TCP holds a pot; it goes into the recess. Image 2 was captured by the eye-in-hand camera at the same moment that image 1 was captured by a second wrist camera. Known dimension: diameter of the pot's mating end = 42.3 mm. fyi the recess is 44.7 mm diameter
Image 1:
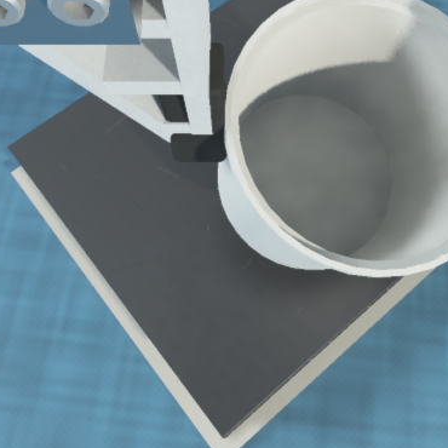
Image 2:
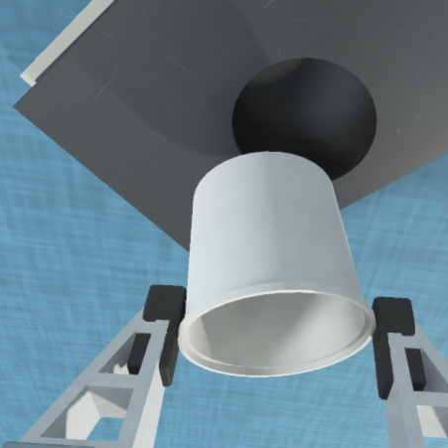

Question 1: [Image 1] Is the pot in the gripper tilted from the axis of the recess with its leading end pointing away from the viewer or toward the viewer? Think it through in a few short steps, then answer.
Leading end at [307, 177]
30 mm back along its center line: [346, 145]
If it were straight, that would be at [323, 117]
The difference has a component of 18.3 px toward the viewer
At about 4.68 px/mm, that's 18.3 / 4.68 = 3.9 mm
Its back end leans asin(3.9 / 30) = 7° that way, so its leading end points away from the viewer
So: away
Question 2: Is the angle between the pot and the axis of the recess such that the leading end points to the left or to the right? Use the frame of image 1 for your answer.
left
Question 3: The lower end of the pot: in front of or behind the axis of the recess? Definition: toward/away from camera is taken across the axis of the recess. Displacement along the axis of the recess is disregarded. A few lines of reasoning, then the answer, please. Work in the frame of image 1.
Image 1: leading end at [307, 177], recess at [338, 154]
Image 2: leading end at [264, 202], recess at [303, 128]
Let g be the gap along the axis, d the offset away from image 1's camera, and s the offset to the right in image 1
s ≈ -5.6 mm
In image 1 it looks -7.4 mm out along the axis: 0.44 g + 0.9 d + 0.03 s = -7.4
In image 2 it looks 21.9 mm out along the axis: 0.51 g - 0.8 d + 0.32 s = 21.9
Solving: g = 19.2 mm, d = -17.4 mm
So: in front
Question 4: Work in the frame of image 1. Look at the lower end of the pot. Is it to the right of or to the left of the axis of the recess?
left
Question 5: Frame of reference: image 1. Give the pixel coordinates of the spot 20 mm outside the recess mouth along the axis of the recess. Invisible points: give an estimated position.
[349, 120]
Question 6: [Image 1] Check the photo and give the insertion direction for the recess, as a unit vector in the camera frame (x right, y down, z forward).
[0.00, 0.43, 0.90]
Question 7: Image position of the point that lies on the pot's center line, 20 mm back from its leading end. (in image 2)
[269, 257]
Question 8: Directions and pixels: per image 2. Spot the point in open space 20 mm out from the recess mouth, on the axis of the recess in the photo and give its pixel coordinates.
[303, 165]
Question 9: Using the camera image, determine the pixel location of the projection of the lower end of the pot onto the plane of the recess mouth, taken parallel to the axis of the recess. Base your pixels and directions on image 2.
[267, 166]
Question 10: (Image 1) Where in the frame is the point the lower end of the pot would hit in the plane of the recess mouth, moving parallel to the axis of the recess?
[300, 205]
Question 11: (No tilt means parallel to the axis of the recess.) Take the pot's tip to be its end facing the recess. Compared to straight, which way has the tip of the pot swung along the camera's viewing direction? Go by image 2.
Toward the camera
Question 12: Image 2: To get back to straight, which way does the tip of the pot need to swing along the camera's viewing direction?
Away from the camera
